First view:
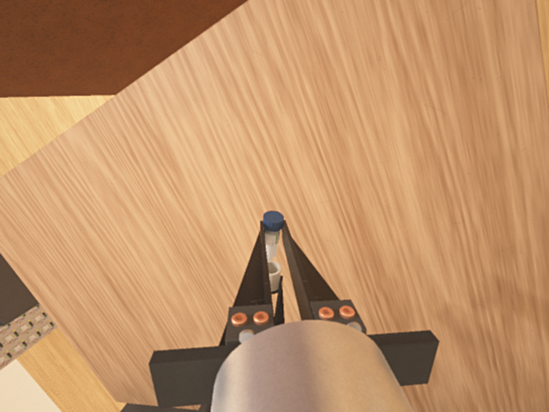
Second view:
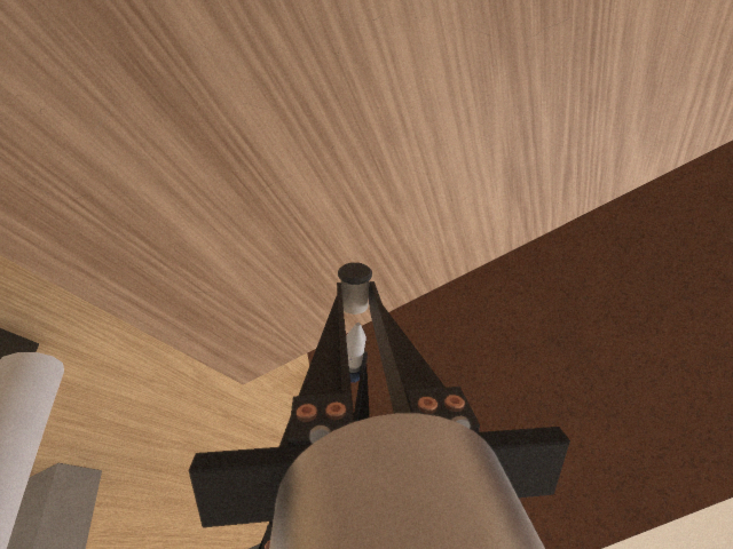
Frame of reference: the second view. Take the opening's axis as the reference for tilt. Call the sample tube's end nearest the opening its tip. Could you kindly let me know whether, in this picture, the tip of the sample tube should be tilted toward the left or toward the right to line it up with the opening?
The tip should be tilted toward the left.
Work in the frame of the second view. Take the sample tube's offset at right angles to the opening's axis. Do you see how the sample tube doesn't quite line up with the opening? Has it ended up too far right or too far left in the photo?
It's ended up too far right.
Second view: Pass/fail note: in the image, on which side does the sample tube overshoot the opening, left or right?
Right
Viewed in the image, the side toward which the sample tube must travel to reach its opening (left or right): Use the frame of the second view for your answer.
Left
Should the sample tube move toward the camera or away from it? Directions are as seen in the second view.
away
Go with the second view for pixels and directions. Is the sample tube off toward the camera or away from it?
toward
